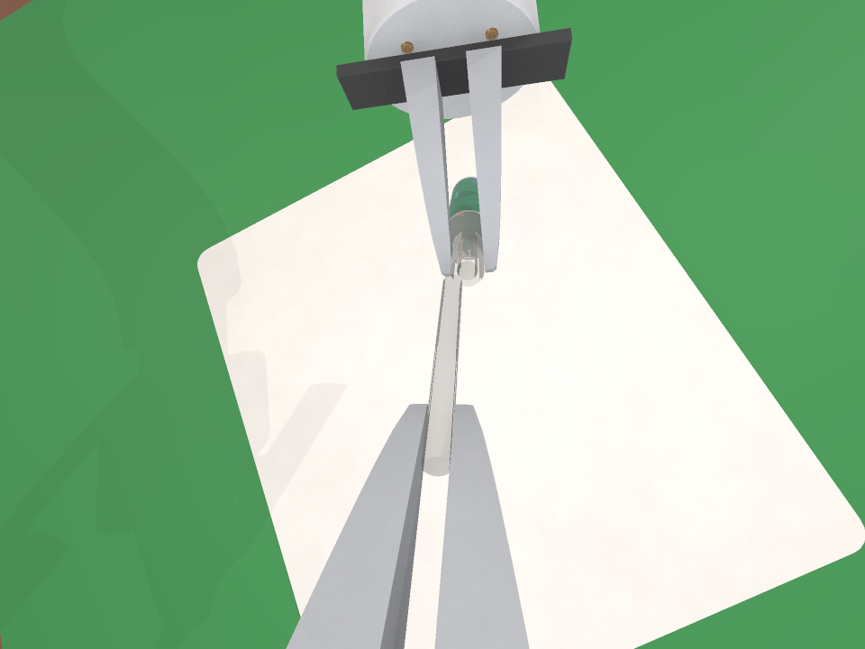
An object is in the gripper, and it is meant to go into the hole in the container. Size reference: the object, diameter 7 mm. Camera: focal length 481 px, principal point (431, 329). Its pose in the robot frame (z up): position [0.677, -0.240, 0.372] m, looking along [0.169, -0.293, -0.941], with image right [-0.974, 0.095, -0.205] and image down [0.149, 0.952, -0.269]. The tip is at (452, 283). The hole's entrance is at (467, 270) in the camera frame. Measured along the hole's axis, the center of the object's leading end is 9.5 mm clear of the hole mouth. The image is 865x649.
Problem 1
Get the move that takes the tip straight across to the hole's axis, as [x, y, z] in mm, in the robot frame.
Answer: [-5.1, 0.0, 0.0]
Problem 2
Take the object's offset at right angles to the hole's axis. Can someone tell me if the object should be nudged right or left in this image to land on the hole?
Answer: It should be nudged right.
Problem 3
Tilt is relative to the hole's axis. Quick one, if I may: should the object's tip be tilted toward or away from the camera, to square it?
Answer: Away
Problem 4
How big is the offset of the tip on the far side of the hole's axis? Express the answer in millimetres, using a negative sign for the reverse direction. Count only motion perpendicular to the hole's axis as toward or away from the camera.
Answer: 1.4
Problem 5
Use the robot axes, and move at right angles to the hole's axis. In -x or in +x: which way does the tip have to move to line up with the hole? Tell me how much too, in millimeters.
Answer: -x, 5.1 mm
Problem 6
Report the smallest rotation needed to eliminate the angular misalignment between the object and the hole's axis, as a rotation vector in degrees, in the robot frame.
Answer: [8, -1, 1]
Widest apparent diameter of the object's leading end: 20 px
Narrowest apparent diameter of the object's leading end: 17 px
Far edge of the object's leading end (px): (452, 291)
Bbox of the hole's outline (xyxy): [457, 261, 477, 280]
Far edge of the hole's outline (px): (466, 280)
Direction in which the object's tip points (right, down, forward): [0.08, -0.60, 0.80]
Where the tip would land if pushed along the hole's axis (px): (453, 273)
